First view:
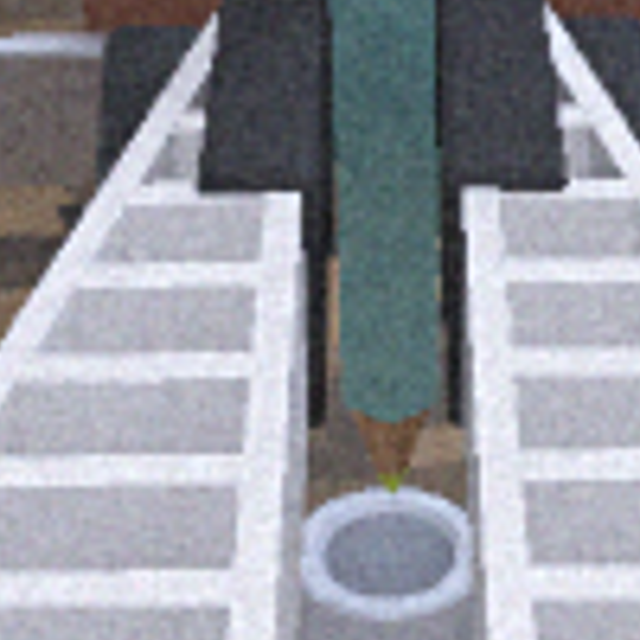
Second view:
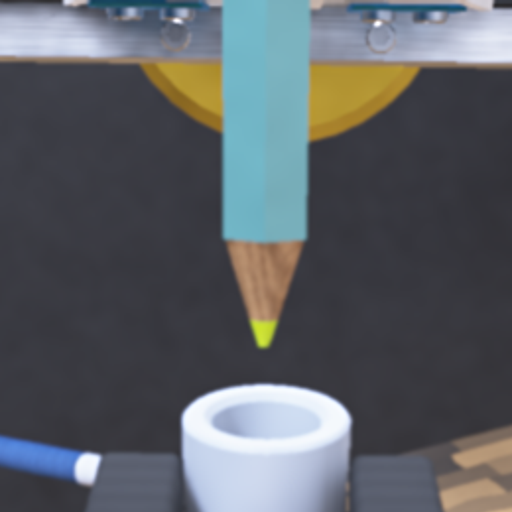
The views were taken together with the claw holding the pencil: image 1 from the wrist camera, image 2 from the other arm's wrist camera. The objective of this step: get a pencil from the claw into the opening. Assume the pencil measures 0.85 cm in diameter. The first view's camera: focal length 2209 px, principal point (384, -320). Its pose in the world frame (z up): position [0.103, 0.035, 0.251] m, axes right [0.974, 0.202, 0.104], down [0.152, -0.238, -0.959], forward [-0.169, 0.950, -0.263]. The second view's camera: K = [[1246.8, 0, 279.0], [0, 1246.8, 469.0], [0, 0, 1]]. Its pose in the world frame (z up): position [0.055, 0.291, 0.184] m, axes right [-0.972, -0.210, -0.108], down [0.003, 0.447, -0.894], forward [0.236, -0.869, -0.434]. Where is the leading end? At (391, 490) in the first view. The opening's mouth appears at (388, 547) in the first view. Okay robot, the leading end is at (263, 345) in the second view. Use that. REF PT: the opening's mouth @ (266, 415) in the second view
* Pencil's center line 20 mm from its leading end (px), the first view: (388, 282)
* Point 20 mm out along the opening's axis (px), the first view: (384, 328)
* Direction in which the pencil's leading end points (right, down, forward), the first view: [0.02, 0.92, 0.38]
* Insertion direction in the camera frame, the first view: [0.02, 0.96, 0.28]
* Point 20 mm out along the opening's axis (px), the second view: (268, 204)
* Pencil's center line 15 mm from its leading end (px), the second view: (265, 182)
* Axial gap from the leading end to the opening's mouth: 6.4 mm
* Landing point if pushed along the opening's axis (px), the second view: (263, 409)
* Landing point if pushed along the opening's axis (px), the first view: (393, 559)
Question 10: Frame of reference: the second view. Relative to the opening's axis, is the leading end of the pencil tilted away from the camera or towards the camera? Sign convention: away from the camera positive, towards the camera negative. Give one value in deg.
-6
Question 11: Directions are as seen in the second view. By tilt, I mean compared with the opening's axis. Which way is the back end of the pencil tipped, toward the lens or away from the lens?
Away from the lens
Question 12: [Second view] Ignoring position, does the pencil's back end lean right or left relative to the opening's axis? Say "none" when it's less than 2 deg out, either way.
none
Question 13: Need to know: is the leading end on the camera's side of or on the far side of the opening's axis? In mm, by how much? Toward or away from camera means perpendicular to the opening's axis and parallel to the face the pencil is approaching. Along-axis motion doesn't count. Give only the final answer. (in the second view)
1.5 mm to the far side
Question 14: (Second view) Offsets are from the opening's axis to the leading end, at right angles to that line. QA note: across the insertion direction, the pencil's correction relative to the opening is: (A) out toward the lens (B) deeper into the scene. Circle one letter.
A
